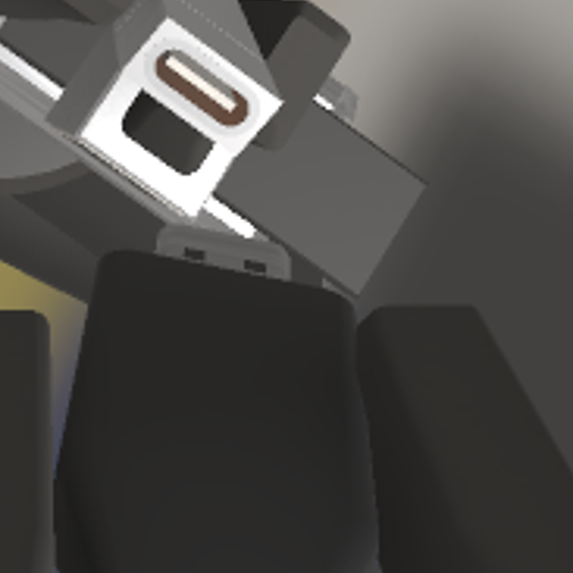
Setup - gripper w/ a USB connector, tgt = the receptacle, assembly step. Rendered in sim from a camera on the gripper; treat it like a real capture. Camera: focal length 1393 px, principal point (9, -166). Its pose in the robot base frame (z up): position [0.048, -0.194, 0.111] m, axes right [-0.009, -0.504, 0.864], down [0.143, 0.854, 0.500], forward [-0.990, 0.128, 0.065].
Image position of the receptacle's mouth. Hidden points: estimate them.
(202, 87)
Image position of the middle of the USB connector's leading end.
(222, 247)
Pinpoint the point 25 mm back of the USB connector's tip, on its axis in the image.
(207, 550)
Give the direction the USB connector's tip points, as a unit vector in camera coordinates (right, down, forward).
[0.17, -0.28, 0.94]
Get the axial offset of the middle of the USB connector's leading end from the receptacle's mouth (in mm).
21.3 mm
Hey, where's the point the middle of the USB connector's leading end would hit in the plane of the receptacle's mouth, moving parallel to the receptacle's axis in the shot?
(184, 107)
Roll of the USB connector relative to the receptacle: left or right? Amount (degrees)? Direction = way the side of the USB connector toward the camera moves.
left, 31°
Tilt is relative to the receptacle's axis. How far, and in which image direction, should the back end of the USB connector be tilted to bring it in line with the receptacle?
10° to the right
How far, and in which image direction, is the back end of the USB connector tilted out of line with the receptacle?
10° to the left
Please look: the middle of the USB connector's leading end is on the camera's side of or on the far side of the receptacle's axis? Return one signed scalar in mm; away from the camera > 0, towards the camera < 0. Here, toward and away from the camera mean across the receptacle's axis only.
1.2
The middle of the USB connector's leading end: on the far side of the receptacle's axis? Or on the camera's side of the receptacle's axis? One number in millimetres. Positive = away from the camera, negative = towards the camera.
1.2
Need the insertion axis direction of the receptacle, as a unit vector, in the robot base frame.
[-1.00, -0.07, -0.04]
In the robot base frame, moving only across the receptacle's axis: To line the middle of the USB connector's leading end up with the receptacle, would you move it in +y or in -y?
-y
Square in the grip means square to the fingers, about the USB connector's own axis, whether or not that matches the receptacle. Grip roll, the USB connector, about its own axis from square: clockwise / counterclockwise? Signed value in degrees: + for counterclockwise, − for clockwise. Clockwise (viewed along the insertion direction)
-8
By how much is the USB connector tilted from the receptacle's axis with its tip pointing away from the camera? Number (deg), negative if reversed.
-1
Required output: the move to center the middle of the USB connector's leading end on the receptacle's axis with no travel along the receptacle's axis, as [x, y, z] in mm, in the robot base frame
[0.1, -2.1, 0.3]
